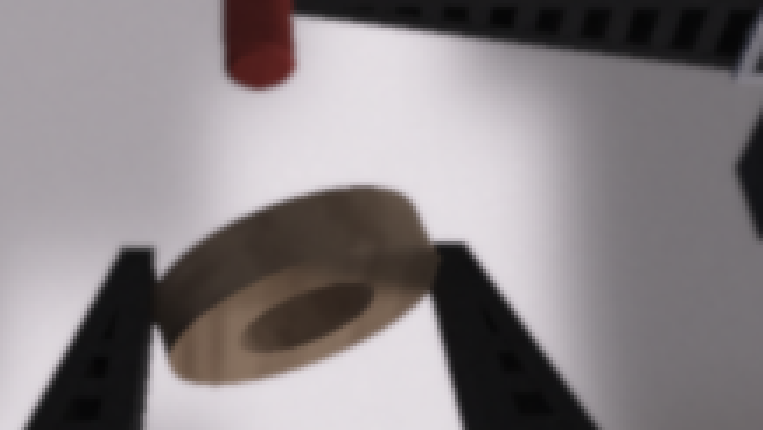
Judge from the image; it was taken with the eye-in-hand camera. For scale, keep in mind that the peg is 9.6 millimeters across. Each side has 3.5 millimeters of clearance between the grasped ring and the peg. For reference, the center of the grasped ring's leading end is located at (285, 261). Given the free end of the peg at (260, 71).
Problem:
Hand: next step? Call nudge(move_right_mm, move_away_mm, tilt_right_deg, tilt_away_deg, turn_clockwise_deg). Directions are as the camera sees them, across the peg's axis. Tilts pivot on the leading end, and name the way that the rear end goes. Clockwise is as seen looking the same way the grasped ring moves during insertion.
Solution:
nudge(-1.5, -1.6, -16, -9, 0)
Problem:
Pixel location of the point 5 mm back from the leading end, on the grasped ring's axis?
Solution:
(299, 298)
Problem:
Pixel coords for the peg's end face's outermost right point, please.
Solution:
(290, 70)
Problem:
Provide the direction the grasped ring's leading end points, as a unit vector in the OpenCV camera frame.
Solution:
[-0.33, -0.80, 0.51]
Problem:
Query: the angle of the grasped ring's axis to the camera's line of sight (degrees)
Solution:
68°
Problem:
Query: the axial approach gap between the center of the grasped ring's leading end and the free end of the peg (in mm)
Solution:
28 mm
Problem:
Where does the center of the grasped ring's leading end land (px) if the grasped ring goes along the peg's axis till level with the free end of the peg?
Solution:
(272, 78)
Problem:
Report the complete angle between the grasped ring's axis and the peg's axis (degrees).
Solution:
19°
